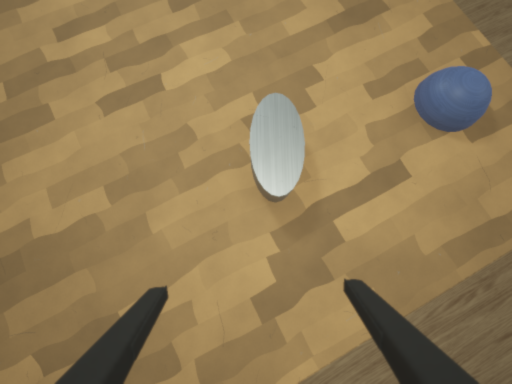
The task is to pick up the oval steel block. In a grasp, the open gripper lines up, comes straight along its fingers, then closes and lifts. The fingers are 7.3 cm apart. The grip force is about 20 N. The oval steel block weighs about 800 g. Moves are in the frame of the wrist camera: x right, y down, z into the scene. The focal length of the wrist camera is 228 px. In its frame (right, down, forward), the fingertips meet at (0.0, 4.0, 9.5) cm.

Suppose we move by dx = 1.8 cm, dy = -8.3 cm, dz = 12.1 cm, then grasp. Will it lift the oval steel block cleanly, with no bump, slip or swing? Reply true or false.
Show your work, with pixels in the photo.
Open fingertips: (236, 147) and (313, 145)
Their height above the table: 0.6 cm
Way in: clear.
The fingers overlap it by 2.8 cm from their tips.
Width at the pads: 4.5 cm
Once gripped, the pads press on it head-on.
Weight: about 800 g
Center of mass: (275, 149)
The pads can hold that.
Answer: true

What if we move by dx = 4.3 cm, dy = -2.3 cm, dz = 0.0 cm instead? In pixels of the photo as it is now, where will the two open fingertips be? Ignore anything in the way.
(272, 236) and (446, 230)

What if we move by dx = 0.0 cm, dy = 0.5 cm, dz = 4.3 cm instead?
(195, 269) and (316, 264)

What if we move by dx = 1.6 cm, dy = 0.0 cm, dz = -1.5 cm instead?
(198, 310) and (406, 301)
